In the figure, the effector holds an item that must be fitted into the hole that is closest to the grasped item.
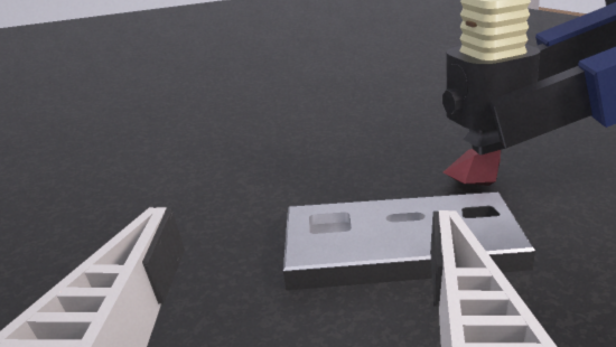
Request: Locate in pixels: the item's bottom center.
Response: (488, 148)
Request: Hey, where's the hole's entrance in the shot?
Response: (479, 211)
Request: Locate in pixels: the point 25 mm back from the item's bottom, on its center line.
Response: (490, 97)
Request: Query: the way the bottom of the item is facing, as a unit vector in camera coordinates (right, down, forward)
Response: [0.04, 0.84, 0.55]
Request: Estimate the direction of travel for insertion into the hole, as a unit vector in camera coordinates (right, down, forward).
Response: [0.02, 0.85, 0.52]
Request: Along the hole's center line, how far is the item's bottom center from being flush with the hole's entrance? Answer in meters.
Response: 0.030 m
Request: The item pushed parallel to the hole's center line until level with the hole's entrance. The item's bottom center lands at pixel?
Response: (484, 205)
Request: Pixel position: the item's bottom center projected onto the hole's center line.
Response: (483, 154)
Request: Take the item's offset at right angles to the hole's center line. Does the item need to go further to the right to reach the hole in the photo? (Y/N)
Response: N
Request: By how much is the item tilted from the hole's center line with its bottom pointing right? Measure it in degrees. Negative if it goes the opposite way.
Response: 1.0
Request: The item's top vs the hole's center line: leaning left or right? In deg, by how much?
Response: 1.0° left
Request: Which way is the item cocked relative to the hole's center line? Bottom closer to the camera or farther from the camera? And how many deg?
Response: 2.0° farther
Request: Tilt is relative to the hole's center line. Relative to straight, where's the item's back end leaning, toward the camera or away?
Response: It's leaning toward the camera.
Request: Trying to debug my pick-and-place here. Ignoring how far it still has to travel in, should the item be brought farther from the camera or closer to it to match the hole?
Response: Closer
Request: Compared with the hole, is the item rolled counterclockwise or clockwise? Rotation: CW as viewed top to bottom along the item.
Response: counterclockwise
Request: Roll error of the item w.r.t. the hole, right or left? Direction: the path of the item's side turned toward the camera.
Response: right
